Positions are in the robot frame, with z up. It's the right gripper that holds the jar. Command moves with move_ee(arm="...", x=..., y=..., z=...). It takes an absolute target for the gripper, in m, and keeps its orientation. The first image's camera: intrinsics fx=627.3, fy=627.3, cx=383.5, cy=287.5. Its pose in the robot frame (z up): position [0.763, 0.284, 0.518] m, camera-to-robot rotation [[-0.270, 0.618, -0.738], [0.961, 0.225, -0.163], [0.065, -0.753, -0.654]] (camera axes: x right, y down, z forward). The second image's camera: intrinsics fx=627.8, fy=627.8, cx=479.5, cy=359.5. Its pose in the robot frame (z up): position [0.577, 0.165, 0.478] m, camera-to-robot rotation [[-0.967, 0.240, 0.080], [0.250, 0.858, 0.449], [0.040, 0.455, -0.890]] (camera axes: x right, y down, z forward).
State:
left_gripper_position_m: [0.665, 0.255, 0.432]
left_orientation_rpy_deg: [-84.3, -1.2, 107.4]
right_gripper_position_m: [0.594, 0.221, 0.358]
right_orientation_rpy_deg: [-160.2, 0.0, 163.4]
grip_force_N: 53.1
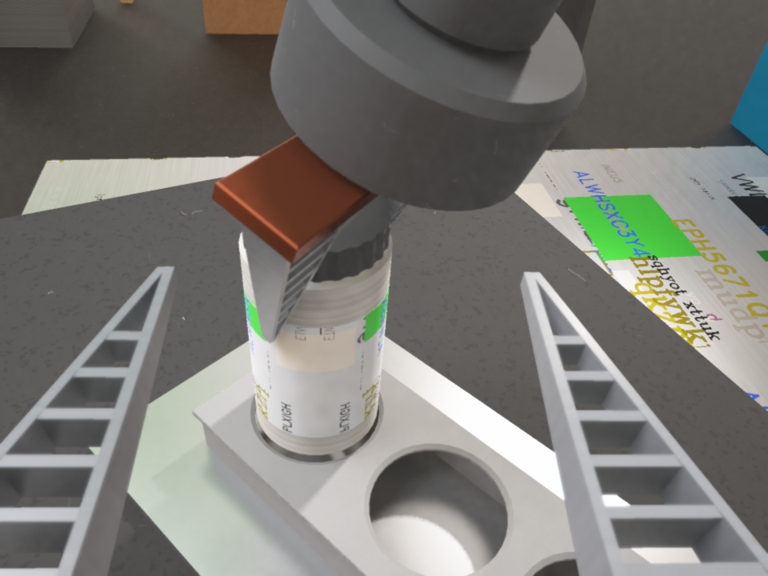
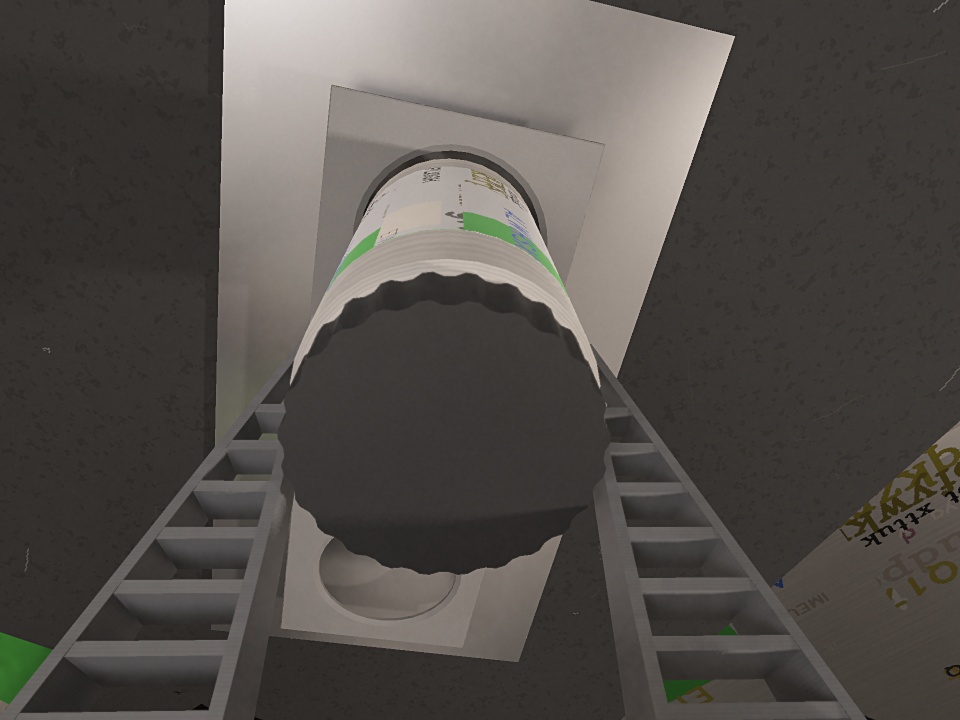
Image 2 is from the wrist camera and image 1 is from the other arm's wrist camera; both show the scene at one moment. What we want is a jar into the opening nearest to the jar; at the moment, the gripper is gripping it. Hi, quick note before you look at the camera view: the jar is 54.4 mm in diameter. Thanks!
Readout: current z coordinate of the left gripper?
0.432 m
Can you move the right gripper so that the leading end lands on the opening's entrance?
move_ee(arm="right", x=0.593, y=0.221, z=0.357)
